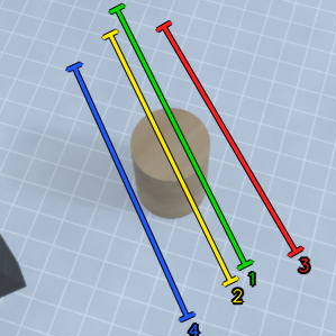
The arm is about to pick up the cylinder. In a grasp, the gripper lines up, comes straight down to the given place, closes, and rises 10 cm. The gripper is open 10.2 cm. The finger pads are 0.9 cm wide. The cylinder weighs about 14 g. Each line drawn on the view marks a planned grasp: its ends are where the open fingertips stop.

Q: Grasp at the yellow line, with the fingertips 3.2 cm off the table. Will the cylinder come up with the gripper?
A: Yes.
